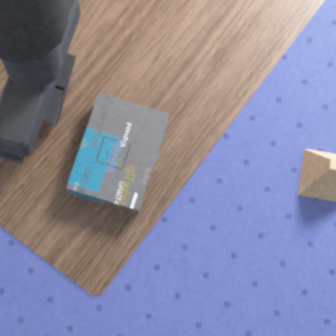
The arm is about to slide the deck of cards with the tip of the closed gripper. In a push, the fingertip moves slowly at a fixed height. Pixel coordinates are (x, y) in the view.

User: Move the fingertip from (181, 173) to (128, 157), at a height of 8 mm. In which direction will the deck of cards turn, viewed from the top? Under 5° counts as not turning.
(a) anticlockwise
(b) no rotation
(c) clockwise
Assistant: b
